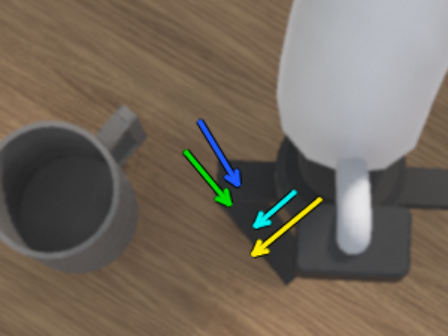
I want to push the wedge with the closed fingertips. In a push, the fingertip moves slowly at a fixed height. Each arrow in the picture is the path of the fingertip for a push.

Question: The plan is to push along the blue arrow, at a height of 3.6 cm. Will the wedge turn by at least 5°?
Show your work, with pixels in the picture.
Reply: The push goes from [200, 121] to [237, 184].
In the picture, it goes mostly down.
The center of mass is at [255, 217]. Projected to the push's height, it's at [254, 212].
The push's line passes through the center of mass.
Pushing down, through the center of mass, slides it with almost no turn.
Answer: No
